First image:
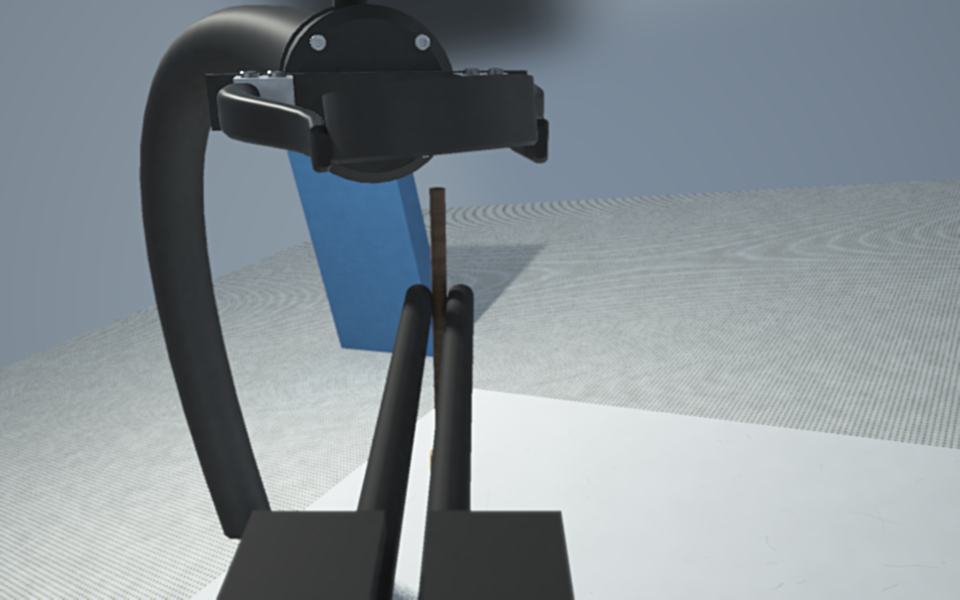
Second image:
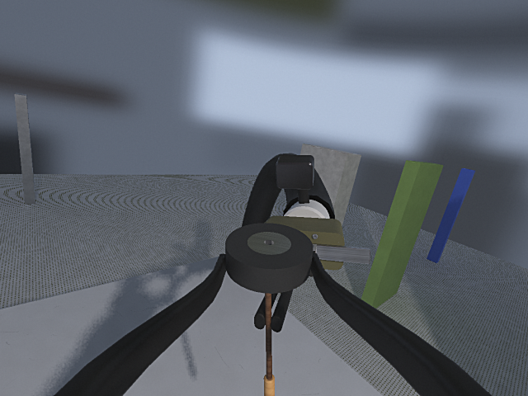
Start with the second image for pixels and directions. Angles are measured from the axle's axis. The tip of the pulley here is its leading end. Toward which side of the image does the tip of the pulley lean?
Left

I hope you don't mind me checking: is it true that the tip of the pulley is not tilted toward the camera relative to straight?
Yes

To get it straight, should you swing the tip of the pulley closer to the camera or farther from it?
closer

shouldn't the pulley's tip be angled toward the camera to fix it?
yes
